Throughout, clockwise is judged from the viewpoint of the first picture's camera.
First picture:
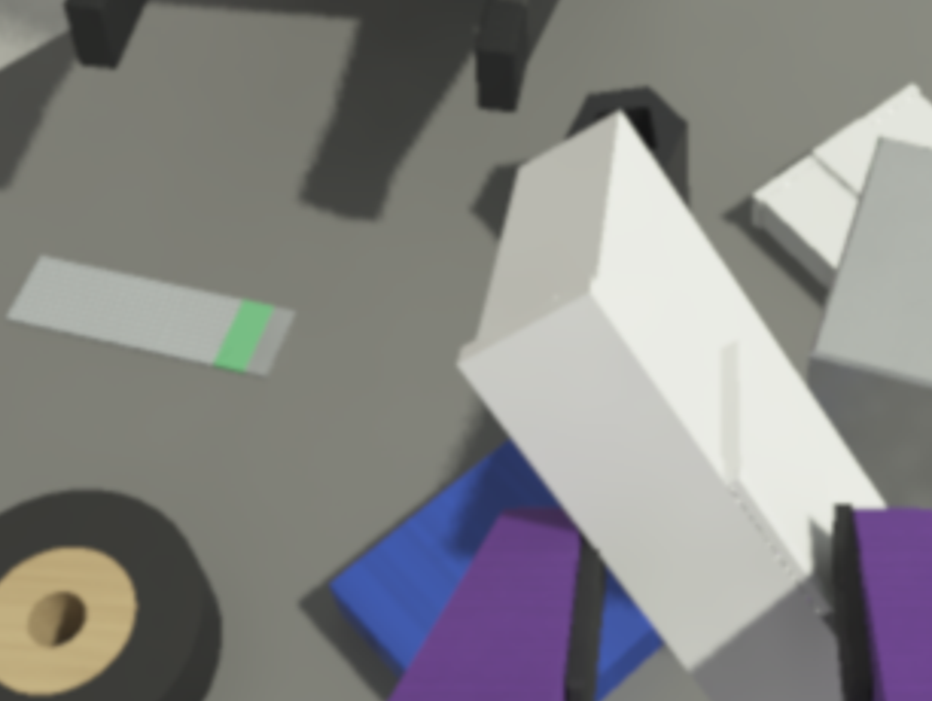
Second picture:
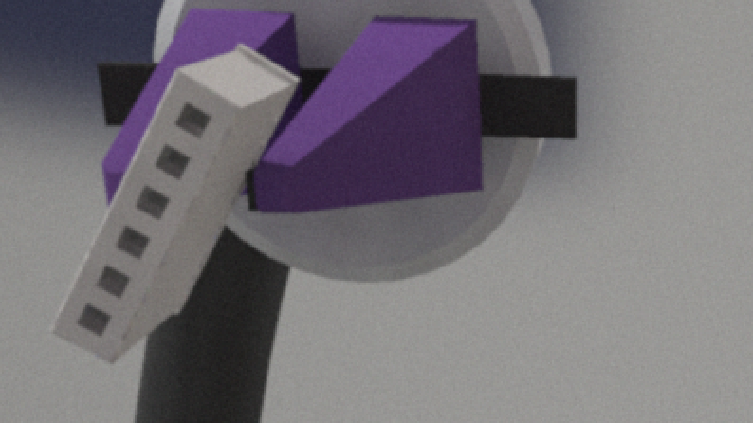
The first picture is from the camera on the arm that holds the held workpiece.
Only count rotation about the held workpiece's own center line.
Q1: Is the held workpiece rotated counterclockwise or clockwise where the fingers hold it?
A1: counterclockwise

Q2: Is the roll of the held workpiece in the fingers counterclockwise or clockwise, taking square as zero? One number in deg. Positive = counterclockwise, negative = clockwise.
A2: 31
